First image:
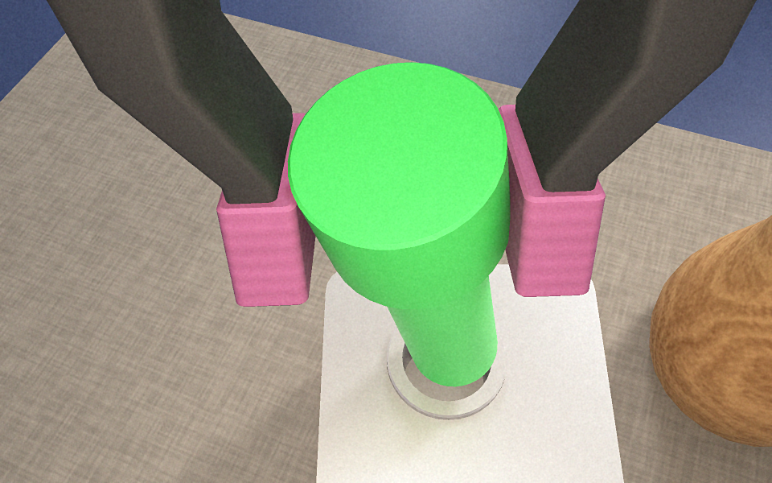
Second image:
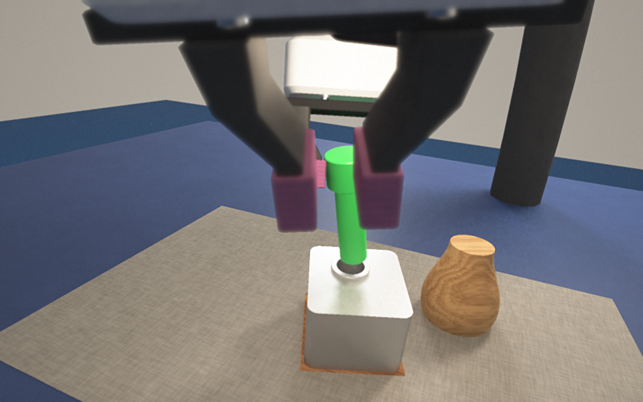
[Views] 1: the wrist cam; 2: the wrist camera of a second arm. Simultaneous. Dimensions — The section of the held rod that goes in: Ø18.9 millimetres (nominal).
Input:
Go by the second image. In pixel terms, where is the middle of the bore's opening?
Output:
(350, 265)

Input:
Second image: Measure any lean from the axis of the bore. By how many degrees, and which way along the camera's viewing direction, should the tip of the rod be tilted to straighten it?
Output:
3° toward the camera

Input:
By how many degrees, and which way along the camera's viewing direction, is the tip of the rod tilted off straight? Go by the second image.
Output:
3° away from the camera

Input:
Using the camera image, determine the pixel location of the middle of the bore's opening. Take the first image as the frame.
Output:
(446, 357)

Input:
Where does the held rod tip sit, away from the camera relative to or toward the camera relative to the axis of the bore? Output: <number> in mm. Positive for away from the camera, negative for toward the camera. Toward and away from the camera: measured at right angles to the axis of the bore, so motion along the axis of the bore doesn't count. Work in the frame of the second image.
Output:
0

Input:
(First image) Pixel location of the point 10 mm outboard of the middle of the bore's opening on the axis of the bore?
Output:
(449, 341)

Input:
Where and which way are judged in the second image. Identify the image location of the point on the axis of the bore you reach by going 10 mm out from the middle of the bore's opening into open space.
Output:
(352, 253)

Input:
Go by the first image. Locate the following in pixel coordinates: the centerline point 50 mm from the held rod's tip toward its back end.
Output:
(423, 243)

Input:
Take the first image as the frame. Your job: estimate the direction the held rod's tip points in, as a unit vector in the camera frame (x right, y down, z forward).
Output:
[0.19, 0.44, 0.88]

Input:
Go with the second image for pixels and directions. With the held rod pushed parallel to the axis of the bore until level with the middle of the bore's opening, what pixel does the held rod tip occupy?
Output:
(352, 265)

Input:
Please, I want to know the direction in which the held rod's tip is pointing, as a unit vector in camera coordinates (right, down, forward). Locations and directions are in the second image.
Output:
[0.09, 0.87, 0.48]

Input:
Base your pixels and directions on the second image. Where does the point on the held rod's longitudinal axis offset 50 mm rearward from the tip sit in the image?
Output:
(349, 193)

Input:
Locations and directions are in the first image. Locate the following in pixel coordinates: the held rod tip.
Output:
(454, 345)

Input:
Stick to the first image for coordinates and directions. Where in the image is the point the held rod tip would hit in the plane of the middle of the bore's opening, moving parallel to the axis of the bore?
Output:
(452, 356)

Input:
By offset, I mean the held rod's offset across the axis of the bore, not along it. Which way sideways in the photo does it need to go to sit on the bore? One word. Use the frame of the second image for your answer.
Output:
left

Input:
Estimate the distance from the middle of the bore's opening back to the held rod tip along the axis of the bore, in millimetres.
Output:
7 mm

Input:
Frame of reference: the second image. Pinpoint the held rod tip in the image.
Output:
(353, 257)

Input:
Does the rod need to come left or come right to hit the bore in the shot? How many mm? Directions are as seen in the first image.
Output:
Left, 1 mm

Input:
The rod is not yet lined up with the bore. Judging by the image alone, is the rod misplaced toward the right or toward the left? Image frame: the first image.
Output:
Toward the right
